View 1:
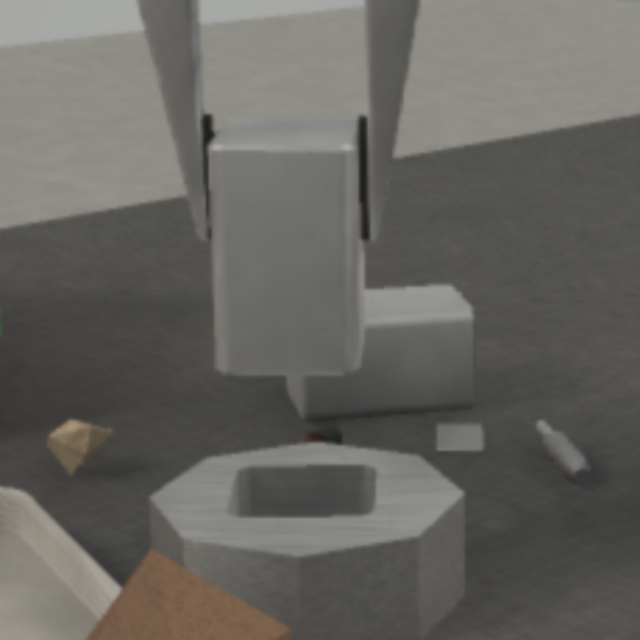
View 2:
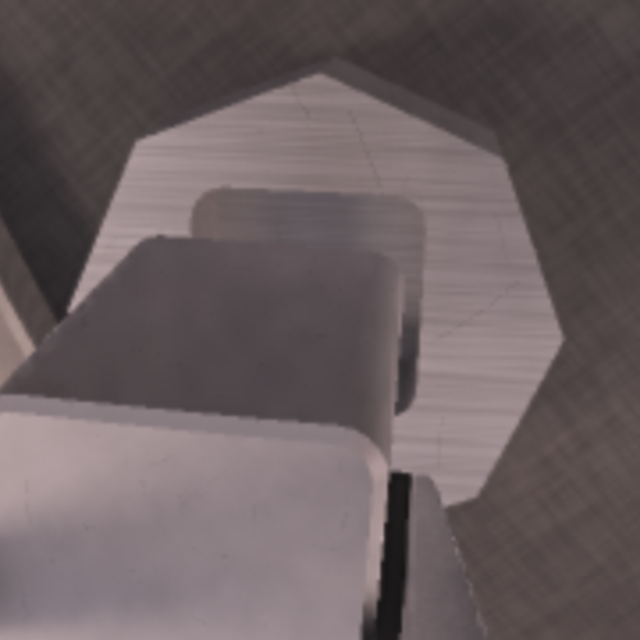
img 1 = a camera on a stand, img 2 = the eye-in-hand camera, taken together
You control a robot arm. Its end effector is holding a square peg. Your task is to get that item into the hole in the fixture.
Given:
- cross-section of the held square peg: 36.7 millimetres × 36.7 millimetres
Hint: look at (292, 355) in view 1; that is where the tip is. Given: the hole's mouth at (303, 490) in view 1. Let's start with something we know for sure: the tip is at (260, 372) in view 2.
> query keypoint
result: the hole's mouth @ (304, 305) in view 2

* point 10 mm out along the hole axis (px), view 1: (303, 455)
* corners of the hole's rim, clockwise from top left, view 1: (237, 466), (377, 464), (374, 516), (225, 518)
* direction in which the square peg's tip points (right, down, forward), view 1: [-0.01, 0.96, 0.29]
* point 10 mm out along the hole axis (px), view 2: (298, 324)
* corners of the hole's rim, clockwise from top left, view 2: (191, 185), (427, 197), (414, 420), (190, 405)
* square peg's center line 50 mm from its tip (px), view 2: (189, 553)
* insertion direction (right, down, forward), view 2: [0.09, -0.26, 0.96]
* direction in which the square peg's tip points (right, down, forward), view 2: [0.09, -0.26, 0.96]
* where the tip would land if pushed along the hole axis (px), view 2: (292, 293)
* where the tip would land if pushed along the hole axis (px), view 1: (296, 487)

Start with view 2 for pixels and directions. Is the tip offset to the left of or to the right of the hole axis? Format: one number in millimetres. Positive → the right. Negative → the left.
-3

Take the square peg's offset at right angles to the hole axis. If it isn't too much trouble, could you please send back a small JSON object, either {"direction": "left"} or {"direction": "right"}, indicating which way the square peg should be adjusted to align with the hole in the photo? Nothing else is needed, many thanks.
{"direction": "right"}

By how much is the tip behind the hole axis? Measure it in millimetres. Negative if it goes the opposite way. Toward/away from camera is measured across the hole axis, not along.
-1

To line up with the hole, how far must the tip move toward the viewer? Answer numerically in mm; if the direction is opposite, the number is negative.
-1
